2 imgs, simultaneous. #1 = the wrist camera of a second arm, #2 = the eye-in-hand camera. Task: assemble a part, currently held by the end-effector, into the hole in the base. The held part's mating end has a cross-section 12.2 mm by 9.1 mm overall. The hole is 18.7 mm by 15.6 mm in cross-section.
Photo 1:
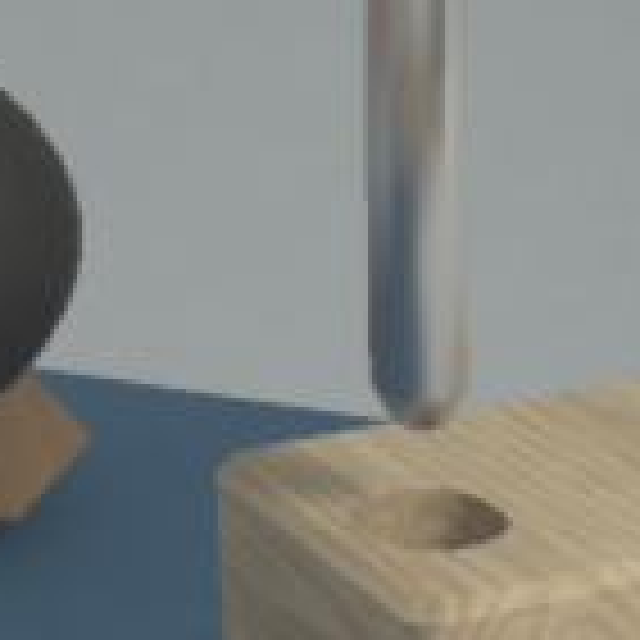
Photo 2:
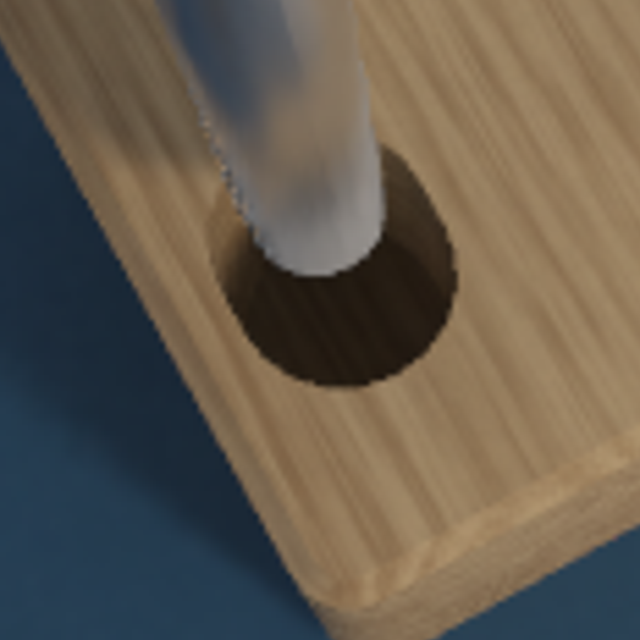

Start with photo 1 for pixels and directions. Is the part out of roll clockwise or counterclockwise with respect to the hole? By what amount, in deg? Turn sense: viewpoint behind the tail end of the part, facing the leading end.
0°
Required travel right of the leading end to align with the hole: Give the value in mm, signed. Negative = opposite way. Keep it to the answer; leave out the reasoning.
+1.0
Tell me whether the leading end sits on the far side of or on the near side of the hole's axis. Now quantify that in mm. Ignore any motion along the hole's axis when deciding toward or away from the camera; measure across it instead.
Far side, 1.8 mm
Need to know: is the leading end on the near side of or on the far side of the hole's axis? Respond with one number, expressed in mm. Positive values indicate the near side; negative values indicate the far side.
-1.8
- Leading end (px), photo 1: (419, 418)
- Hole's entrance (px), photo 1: (429, 518)
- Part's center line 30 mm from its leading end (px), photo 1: (416, 139)
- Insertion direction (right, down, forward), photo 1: [-0.02, 0.92, 0.39]
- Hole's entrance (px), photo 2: (332, 256)
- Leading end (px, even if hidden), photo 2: (308, 198)
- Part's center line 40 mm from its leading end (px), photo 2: (264, 43)
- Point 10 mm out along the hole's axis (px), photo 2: (324, 227)
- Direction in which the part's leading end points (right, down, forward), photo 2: [-0.01, 0.18, 0.98]
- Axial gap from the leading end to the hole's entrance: 10.6 mm
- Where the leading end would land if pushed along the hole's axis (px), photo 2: (317, 231)
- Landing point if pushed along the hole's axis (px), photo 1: (420, 512)
